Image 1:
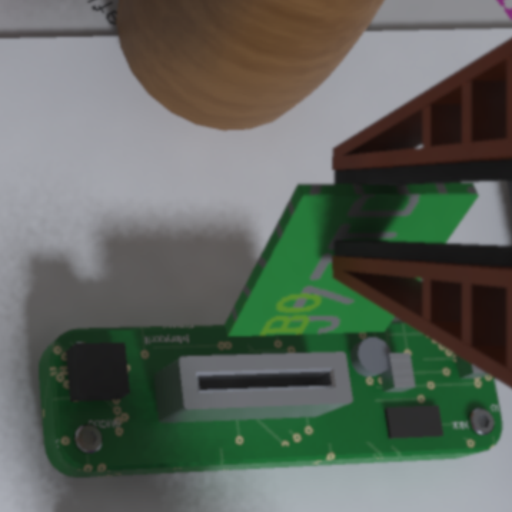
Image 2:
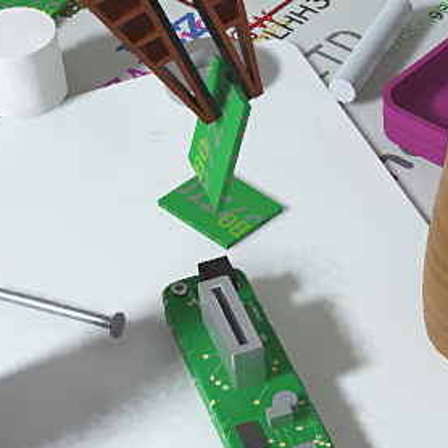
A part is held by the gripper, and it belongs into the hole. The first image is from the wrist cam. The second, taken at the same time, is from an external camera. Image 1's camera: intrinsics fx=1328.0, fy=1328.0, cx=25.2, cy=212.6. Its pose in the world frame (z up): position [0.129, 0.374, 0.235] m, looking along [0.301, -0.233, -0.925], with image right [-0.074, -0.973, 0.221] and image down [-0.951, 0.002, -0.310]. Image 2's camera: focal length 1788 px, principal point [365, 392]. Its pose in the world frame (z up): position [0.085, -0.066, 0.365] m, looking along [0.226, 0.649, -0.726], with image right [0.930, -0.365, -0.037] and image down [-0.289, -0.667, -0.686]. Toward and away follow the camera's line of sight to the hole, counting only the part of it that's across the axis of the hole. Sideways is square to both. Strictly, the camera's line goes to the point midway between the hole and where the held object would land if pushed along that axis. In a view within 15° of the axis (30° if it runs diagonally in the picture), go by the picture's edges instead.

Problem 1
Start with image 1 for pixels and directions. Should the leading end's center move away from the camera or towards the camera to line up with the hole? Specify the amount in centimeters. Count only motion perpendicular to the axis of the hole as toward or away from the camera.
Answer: away, 0.92 cm
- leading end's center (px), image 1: [304, 328]
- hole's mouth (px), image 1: [266, 380]
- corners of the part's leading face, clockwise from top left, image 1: [224, 324], [379, 320], [383, 332], [227, 337]
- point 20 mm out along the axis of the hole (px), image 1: [316, 355]
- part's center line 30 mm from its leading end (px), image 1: [383, 198]
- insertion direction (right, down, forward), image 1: [-0.22, 0.31, 0.92]
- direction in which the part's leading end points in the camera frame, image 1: [-0.17, 0.61, 0.77]
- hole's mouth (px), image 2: [229, 314]
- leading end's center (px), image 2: [204, 184]
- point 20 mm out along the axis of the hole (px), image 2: [222, 260]
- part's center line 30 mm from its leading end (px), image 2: [230, 86]
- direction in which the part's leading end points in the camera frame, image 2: [-0.27, 0.75, 0.60]
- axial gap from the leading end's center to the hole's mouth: 3.84 cm
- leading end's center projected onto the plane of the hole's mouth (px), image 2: [219, 290]
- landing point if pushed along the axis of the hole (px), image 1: [211, 380]

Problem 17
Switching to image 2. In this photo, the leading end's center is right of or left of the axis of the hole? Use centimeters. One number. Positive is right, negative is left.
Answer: -0.20

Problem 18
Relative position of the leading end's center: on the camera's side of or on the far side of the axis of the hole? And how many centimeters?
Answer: far side, 0.99 cm
